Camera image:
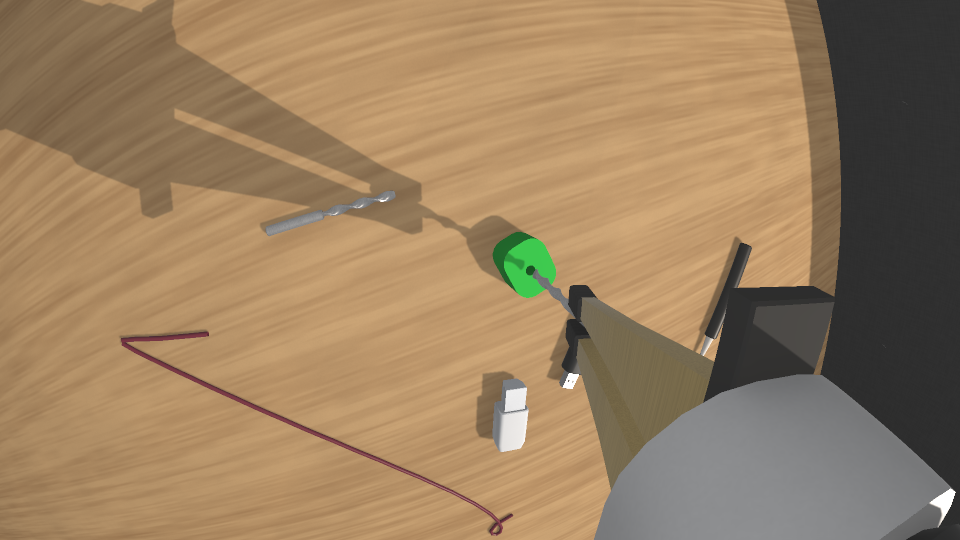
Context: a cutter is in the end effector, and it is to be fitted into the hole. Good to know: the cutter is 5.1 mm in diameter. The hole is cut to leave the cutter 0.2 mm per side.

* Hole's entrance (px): [530, 270]
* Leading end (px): [535, 273]
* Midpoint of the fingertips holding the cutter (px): [576, 312]
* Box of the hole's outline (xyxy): [525, 265, 535, 275]
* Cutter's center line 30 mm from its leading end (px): [562, 298]
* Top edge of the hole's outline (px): [530, 265]
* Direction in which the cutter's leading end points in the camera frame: [-0.28, -0.35, 0.89]
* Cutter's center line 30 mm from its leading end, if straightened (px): [562, 292]
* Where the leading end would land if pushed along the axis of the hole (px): [530, 270]
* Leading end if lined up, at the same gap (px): [535, 273]
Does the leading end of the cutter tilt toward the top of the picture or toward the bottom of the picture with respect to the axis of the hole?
Up
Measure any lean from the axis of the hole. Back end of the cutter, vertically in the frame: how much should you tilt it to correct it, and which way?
5°, up
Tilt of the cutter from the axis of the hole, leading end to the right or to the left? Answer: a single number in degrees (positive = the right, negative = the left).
0
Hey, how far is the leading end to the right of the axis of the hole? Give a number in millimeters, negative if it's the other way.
0.0
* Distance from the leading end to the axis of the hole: 0.0 mm
